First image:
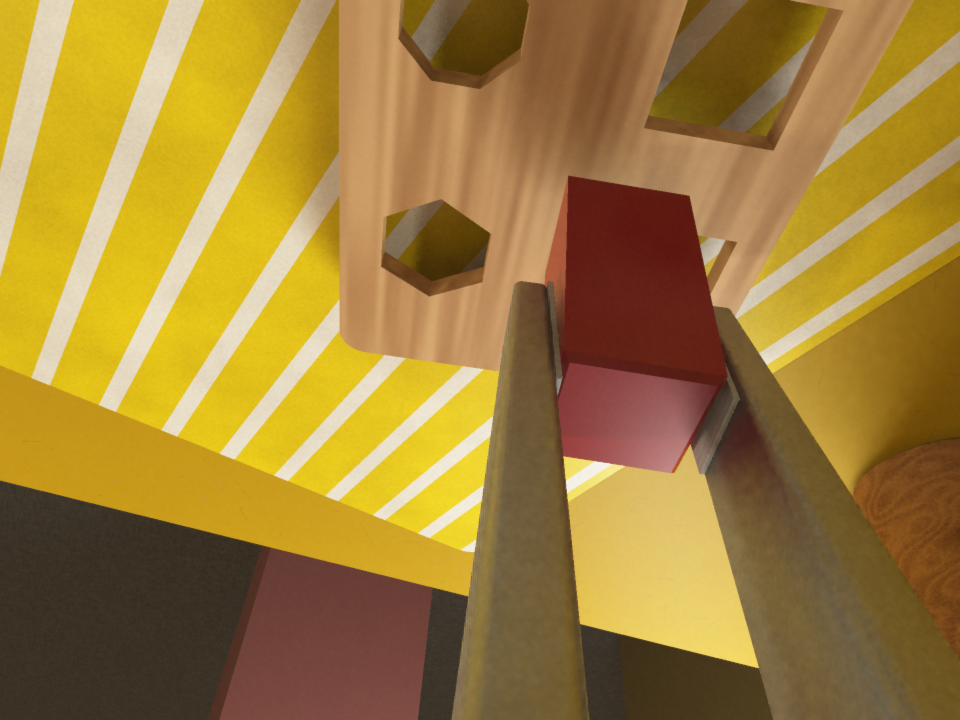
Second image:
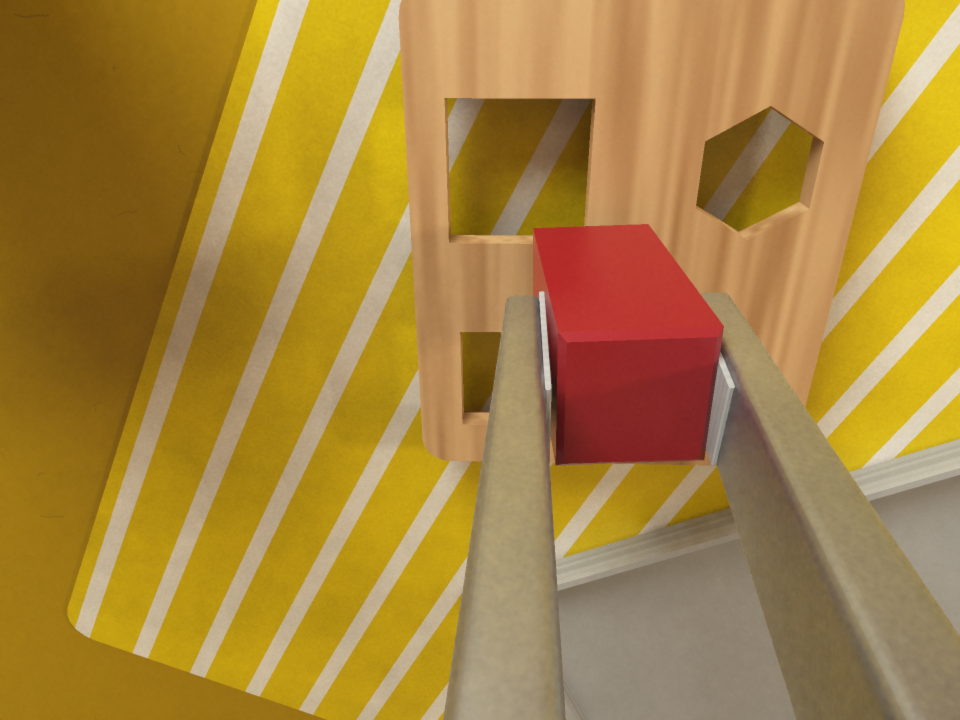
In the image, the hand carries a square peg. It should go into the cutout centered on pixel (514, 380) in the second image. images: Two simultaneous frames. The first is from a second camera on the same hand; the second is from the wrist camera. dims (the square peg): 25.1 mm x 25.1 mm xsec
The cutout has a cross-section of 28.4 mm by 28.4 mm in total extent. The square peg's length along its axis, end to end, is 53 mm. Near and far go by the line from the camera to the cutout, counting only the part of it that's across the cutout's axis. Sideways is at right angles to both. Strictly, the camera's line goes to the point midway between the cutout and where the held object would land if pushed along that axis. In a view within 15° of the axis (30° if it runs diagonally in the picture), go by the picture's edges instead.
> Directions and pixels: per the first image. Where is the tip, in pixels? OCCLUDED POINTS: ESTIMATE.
(613,233)
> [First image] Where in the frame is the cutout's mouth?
(737,73)
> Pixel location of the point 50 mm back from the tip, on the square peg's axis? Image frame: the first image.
(623,405)
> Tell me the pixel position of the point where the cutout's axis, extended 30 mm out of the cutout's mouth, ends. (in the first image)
(774,150)
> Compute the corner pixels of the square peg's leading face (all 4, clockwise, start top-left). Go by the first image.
(572,178), (681,196), (649,281), (551,266)
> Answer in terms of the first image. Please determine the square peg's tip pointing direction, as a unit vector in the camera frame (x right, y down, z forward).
[0.10, -0.70, 0.71]
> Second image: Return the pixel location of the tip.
(587,277)
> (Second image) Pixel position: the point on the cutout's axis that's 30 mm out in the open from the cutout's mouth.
(514,446)
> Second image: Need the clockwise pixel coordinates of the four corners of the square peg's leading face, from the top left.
(538,231), (641,227), (634,321), (537,324)
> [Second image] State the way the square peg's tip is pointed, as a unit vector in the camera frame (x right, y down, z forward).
[-0.02, -0.47, 0.88]
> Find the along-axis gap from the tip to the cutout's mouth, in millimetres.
11 mm
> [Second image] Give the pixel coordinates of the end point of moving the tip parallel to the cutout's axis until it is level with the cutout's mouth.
(583,261)
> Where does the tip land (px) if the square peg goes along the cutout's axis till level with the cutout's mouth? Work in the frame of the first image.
(609,204)
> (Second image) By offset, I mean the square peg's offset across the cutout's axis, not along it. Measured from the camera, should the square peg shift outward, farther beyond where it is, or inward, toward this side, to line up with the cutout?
Outward
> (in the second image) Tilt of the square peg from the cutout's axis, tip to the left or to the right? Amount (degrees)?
left, 3 deg
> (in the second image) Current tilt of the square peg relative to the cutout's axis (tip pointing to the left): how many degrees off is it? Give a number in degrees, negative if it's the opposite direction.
+3
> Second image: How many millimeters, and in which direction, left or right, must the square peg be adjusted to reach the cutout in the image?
20 mm, left
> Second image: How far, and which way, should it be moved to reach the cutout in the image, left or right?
20 mm left
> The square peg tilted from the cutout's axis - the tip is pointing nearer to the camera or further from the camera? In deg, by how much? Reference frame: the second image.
nearer, 1 deg
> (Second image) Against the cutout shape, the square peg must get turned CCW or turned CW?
CW
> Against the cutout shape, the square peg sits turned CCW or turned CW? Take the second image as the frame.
CCW
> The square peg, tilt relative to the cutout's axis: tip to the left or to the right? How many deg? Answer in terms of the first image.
right, 2 deg
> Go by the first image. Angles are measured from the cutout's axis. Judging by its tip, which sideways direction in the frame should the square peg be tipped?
Left
